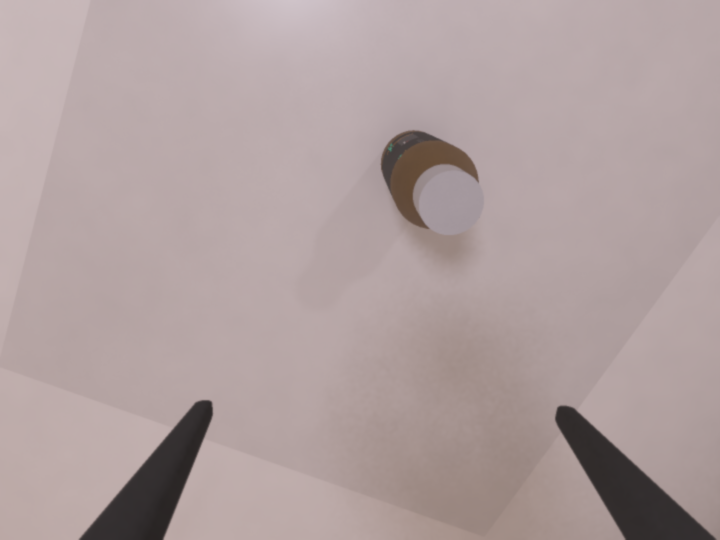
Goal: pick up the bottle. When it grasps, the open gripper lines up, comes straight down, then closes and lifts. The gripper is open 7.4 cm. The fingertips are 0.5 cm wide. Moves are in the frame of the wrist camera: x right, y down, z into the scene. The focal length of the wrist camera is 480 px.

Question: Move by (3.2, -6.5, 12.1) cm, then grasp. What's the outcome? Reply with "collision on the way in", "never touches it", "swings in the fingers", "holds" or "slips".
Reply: holds
